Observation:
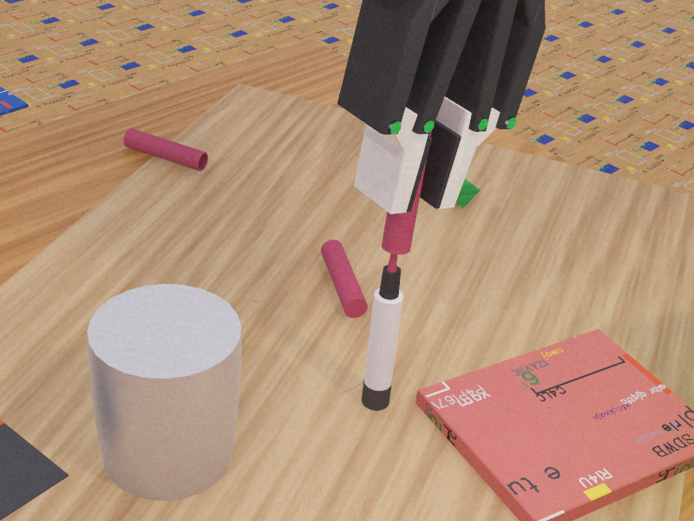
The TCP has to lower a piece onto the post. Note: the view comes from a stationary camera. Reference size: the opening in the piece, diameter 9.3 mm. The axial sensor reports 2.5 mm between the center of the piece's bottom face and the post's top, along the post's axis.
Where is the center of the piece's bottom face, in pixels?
(395, 248)
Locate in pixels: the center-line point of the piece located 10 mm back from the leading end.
(399, 224)
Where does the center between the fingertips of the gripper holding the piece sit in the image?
(404, 196)
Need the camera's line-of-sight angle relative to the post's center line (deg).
56°
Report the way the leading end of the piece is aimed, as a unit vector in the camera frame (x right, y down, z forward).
[-0.13, 0.89, 0.44]
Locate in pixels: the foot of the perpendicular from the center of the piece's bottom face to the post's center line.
(394, 247)
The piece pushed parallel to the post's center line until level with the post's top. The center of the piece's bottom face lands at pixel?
(395, 253)
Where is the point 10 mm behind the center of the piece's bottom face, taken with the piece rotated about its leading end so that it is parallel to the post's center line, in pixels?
(398, 226)
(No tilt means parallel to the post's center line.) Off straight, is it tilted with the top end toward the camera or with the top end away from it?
Top away
